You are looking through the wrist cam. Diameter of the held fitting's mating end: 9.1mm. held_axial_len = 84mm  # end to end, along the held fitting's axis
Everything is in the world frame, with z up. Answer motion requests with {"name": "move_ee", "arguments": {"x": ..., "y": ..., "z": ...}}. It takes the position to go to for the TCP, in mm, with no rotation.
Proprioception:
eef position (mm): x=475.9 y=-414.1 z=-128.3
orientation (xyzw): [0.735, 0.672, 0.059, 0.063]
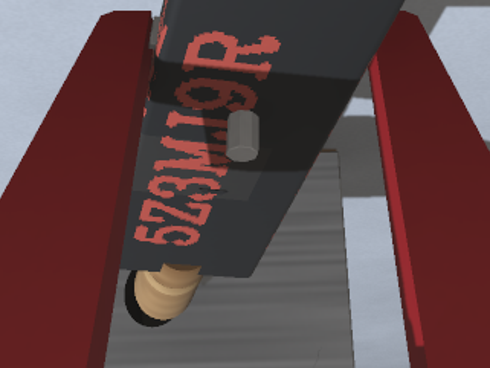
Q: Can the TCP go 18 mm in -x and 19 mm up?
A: {"name": "move_ee", "arguments": {"x": 457.9, "y": -414.1, "z": -109.3}}
